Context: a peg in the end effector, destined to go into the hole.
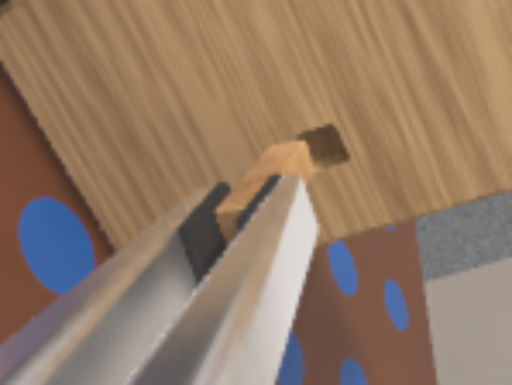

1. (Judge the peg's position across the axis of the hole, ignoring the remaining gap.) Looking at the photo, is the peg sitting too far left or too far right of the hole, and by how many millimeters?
Too far left, 6.0 mm
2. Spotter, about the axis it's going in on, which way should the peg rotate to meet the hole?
Counterclockwise
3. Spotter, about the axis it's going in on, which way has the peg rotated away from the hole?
Clockwise
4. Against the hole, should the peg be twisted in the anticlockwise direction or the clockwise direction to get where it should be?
anticlockwise
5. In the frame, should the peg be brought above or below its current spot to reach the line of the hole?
Above
